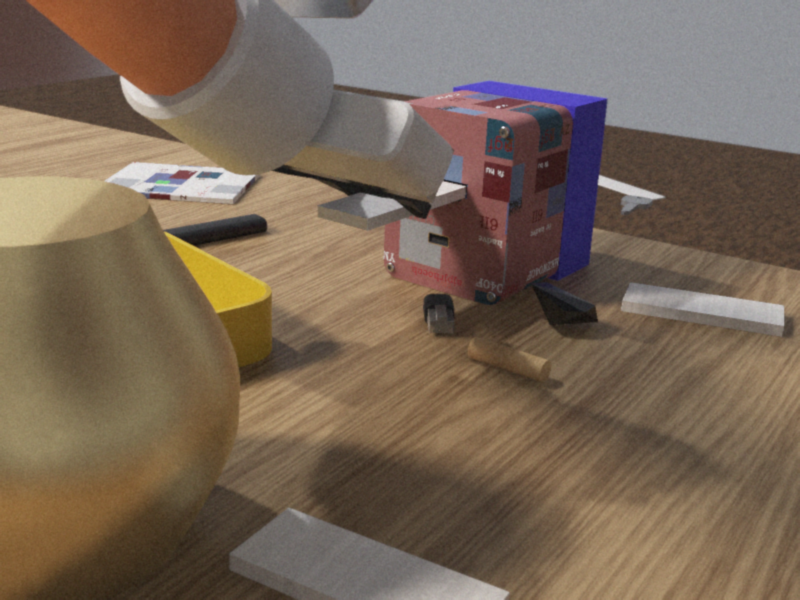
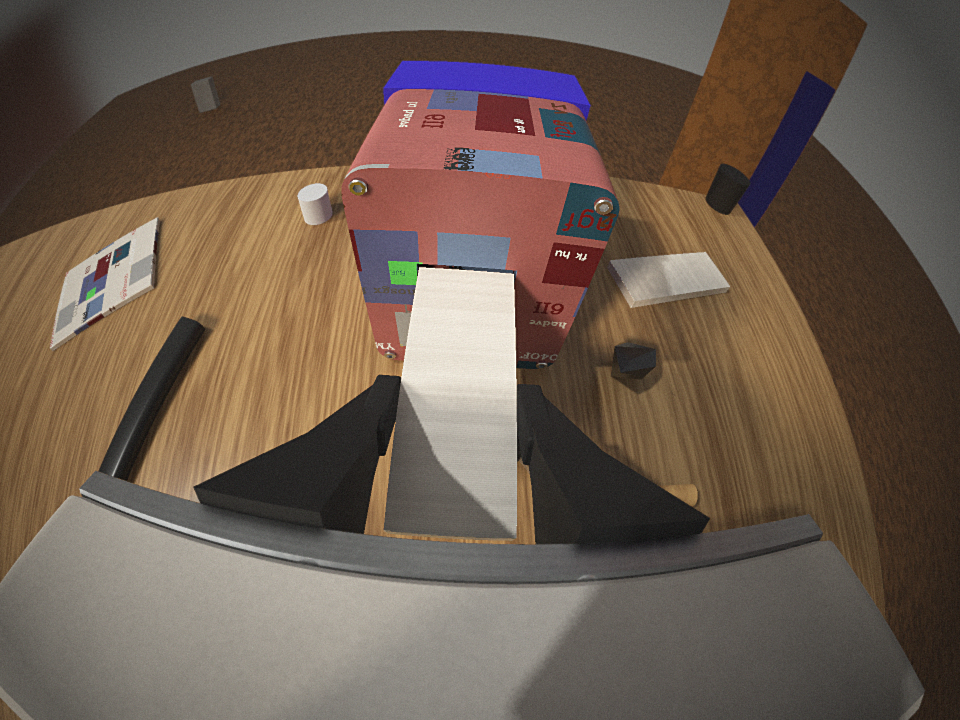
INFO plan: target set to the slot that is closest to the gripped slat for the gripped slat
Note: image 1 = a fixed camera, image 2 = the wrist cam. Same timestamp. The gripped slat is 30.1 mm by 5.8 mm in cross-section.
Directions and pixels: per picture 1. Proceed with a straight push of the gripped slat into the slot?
Yes. It's lined up and straight, so slide it straight in.
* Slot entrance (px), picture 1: (441, 185)
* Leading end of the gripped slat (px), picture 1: (441, 186)
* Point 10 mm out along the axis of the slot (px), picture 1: (430, 189)
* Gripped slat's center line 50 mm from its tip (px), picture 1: (381, 205)
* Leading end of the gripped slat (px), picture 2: (466, 276)
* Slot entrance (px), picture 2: (466, 274)
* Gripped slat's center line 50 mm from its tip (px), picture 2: (456, 422)
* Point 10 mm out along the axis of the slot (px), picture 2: (464, 298)
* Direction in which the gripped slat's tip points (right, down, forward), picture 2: [0.03, -0.86, 0.51]
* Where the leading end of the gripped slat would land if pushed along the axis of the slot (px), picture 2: (466, 275)
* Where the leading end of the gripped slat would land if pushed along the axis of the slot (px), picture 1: (441, 186)
